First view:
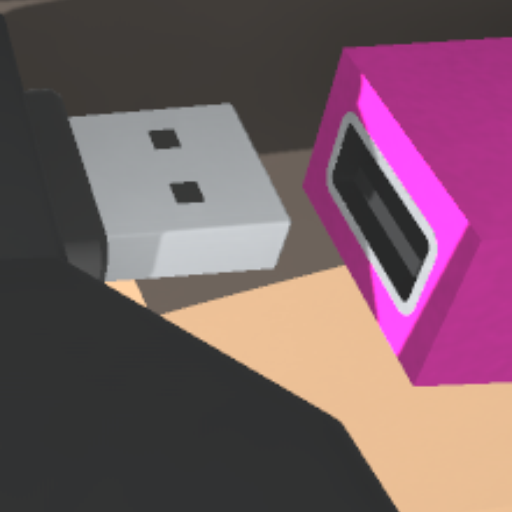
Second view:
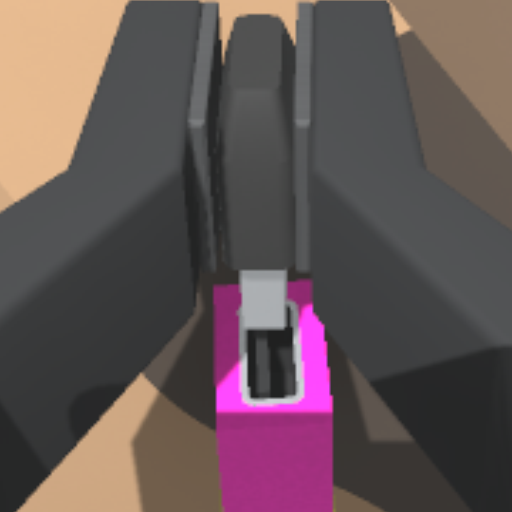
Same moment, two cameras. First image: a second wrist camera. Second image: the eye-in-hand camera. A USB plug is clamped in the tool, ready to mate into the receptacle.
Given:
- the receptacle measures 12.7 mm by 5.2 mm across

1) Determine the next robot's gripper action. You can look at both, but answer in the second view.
Tilt the USB plug's rear end 2° away from the viewer, pivoting on its leading end. Roll it 5° anticlockwise, as seen from its rear end. Move the USB plug 4 mm toward the viewer. Then slide it straight in.

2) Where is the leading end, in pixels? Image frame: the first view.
[254, 182]

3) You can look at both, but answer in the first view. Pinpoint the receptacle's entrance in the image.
[376, 208]

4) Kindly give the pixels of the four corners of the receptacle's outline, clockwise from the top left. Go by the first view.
[349, 119], [432, 244], [406, 306], [330, 179]

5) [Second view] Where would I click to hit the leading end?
[266, 285]

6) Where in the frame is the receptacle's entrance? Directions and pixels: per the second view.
[270, 350]

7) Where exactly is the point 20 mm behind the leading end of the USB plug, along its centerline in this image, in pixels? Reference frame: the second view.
[260, 154]

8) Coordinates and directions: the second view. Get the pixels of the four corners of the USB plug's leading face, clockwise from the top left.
[248, 243], [288, 243], [285, 330], [243, 330]

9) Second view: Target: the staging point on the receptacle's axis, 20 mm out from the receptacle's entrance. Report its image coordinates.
[265, 221]

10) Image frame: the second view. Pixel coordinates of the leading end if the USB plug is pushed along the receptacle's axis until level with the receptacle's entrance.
[267, 325]

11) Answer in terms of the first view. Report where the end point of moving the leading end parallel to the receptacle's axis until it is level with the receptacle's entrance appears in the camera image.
[355, 176]
